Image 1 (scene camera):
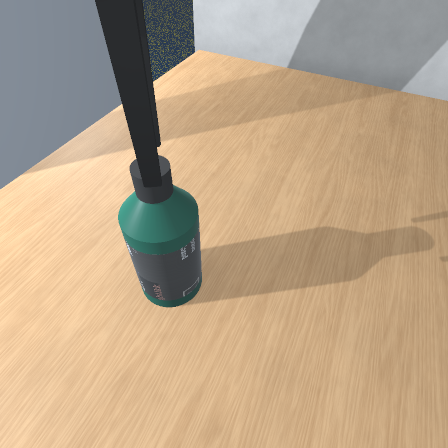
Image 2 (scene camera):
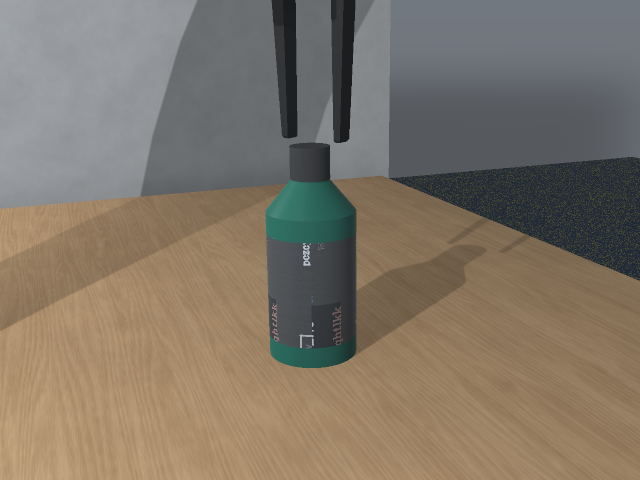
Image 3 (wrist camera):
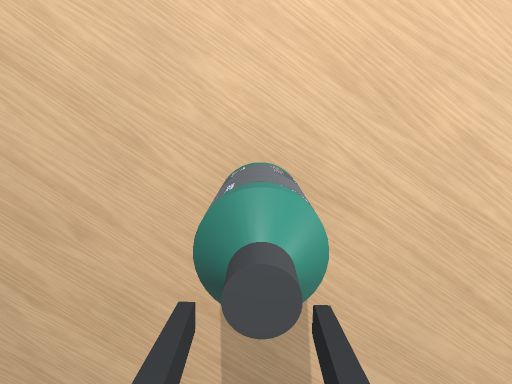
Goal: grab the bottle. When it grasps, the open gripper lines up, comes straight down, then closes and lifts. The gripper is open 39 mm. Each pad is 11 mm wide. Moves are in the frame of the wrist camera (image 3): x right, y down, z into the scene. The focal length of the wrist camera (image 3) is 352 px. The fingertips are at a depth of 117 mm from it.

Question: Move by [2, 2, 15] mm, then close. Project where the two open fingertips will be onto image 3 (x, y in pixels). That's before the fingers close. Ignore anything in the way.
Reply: [207, 306] and [311, 309]

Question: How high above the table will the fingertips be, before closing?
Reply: 141 mm

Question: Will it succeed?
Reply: Yes.

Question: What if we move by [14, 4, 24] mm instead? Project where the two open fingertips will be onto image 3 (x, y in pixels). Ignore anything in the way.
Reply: [241, 305] and [338, 307]

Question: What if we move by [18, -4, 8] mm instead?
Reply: [249, 294] and [358, 297]
